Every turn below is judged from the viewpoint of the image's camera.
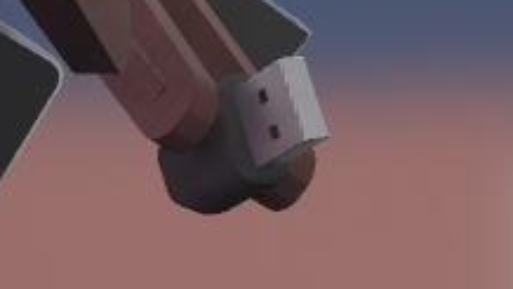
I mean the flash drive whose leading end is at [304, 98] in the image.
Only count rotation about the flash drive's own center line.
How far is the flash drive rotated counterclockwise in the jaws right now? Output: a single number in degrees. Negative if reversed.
32

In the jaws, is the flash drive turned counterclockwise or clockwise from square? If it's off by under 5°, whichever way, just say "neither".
counterclockwise
